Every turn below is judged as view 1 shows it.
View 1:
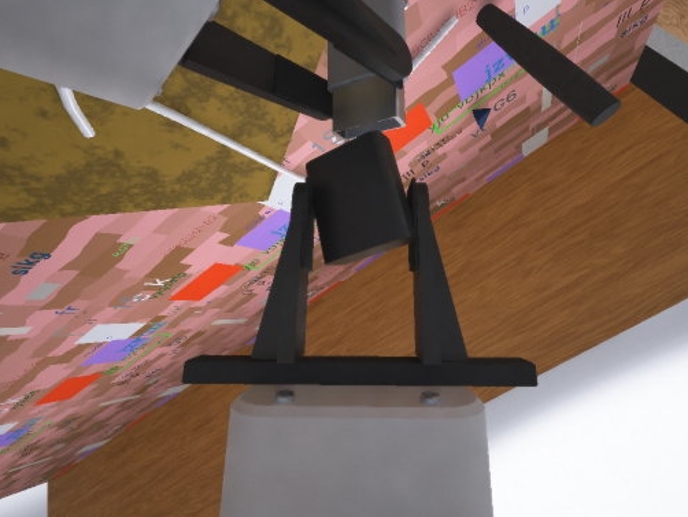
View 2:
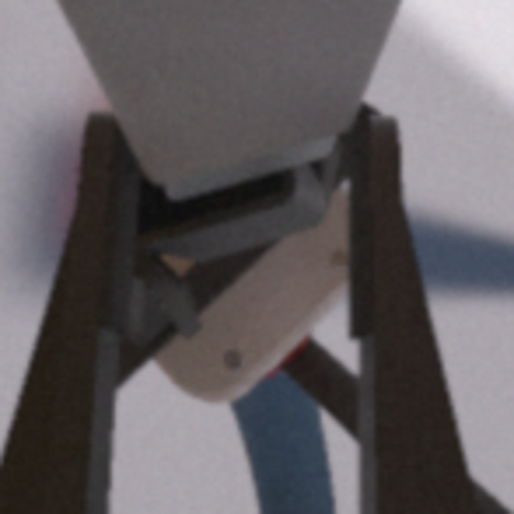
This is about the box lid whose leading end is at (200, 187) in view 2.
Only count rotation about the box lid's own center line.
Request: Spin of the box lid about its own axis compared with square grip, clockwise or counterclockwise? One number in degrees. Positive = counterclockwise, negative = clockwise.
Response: 28
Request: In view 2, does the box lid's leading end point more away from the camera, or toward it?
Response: Toward
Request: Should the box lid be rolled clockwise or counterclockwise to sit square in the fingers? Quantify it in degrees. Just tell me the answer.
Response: Clockwise, 28°
